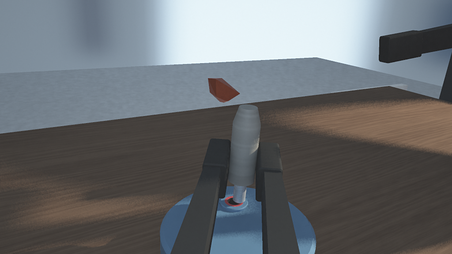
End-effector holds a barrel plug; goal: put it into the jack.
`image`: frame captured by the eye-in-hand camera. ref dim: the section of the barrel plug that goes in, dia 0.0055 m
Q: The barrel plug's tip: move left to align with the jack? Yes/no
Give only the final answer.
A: yes
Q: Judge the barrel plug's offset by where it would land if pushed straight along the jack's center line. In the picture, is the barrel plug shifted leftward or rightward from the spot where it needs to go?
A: It's shifted rightward.
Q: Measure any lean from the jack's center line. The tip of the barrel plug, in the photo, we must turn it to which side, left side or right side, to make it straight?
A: right
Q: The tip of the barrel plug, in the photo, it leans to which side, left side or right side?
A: left
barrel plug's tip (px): (238, 201)
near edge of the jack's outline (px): (233, 204)
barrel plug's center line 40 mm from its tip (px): (247, 116)
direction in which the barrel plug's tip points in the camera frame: [-0.08, 0.93, 0.35]
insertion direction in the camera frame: [-0.05, 0.93, 0.35]
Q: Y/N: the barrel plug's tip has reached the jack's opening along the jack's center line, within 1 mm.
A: yes
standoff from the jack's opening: 0.2 mm
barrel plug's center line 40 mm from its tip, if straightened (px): (244, 116)
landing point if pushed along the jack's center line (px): (238, 201)
